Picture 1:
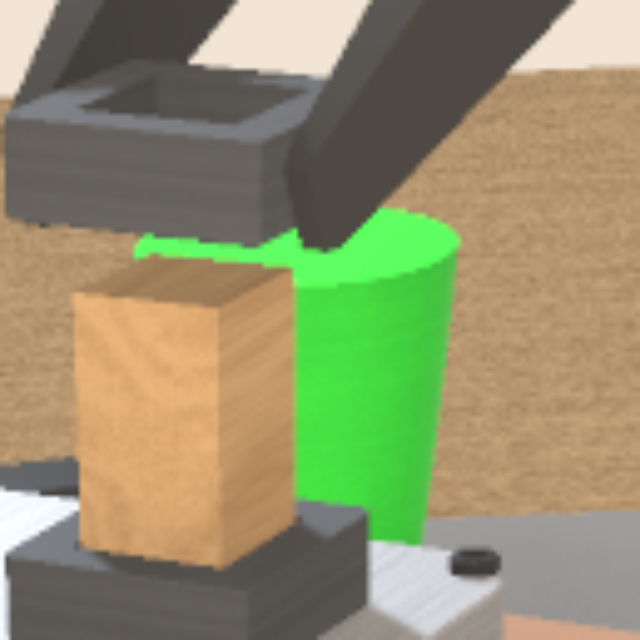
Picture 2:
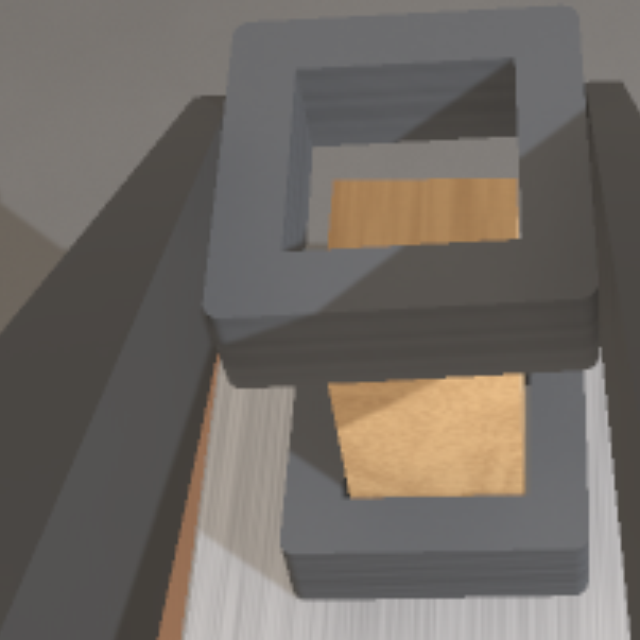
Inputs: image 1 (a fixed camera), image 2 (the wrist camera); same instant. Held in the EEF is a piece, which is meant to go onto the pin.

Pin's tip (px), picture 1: [183, 280]
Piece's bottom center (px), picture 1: [193, 202]
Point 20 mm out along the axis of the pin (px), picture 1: [180, 91]
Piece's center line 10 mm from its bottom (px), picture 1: [194, 107]
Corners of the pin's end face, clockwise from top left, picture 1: [72, 292], [152, 253], [293, 267], [217, 308]
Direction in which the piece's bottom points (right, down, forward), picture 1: [0.03, 0.89, 0.46]
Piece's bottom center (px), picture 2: [415, 227]
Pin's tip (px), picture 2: [421, 255]
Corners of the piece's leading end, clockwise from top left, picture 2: [254, 101], [580, 83], [601, 371], [225, 391]
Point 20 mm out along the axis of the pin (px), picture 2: [406, 114]
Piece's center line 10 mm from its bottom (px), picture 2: [404, 156]
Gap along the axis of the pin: 7.8 mm
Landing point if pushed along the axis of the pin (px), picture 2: [421, 278]
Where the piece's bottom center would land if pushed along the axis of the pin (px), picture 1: [194, 274]
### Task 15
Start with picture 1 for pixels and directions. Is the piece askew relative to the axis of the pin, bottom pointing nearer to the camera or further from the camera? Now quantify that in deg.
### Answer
0 degrees
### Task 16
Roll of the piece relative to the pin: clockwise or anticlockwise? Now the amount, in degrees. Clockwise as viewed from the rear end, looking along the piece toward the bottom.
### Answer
Anticlockwise, 2 degrees
